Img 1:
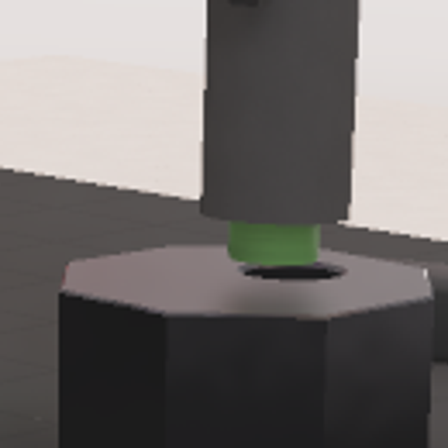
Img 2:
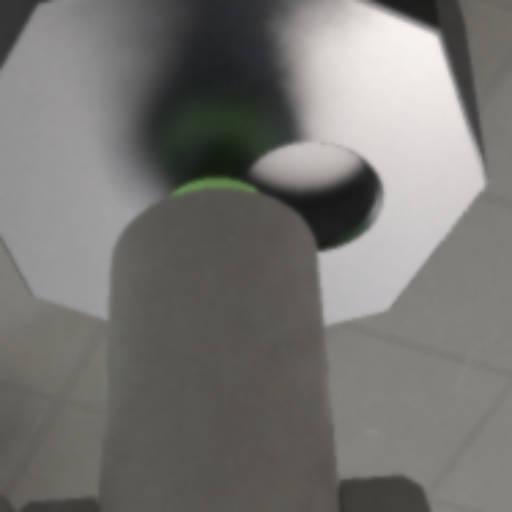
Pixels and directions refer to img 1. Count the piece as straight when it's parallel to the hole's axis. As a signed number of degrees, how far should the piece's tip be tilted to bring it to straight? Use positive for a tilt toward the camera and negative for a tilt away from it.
-3°
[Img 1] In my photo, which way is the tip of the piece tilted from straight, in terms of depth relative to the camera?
Toward the camera
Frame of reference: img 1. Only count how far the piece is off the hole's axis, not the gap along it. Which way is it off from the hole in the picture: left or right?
Left
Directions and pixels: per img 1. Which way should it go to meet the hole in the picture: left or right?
Right
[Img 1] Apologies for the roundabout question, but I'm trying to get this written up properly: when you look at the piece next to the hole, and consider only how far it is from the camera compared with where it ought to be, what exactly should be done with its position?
Move it farther from the camera
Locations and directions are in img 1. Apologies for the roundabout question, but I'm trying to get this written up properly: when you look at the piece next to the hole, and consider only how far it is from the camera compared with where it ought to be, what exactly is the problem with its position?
It's too close to the camera
